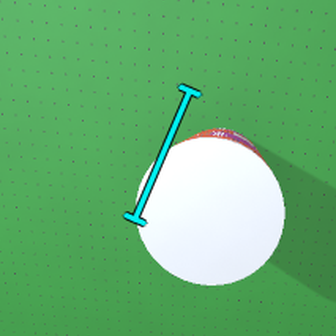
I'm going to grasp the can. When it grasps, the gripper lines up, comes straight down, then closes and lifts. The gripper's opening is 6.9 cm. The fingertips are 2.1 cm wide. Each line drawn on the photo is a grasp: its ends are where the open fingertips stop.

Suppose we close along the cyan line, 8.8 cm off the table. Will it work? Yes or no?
No
